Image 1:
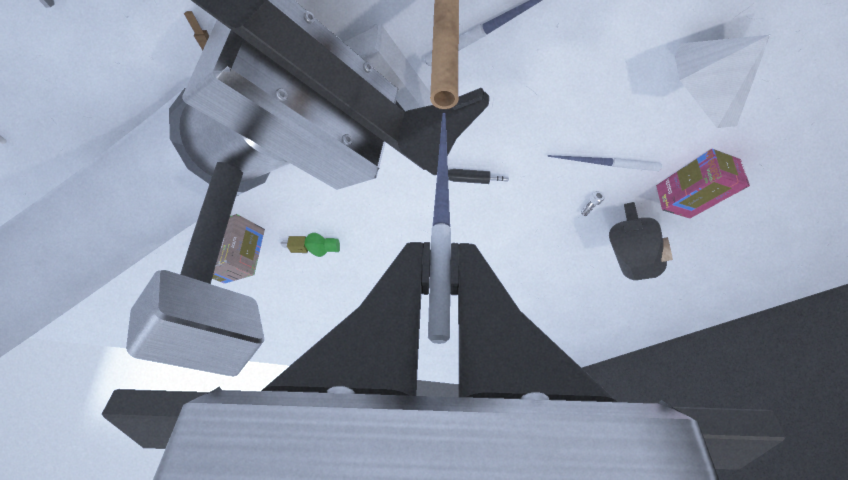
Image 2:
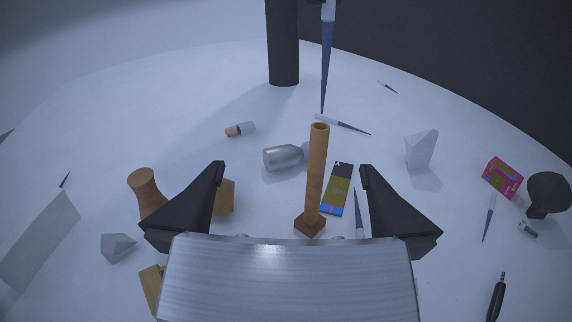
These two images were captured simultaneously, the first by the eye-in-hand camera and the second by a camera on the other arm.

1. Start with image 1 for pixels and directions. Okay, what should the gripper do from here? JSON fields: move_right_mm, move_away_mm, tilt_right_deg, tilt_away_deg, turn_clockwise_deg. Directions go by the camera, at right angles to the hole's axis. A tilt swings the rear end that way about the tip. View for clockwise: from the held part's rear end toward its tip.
{"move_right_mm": 0.0, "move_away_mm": 0.0, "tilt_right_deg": 0, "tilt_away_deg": 0, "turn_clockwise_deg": 0}

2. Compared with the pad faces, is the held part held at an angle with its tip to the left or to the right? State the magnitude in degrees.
0 degrees
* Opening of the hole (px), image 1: [444, 98]
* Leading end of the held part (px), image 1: [444, 113]
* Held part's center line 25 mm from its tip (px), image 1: [442, 173]
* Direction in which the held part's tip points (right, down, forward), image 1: [0.03, -0.88, 0.47]
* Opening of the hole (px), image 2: [320, 126]
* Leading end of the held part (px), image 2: [321, 113]
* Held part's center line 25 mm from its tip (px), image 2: [325, 64]
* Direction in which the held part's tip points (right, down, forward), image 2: [-0.01, 0.81, 0.59]
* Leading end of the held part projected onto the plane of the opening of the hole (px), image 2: [320, 126]
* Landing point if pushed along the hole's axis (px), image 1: [444, 98]

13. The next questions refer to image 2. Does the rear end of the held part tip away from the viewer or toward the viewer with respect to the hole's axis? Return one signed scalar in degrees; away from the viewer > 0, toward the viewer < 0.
0
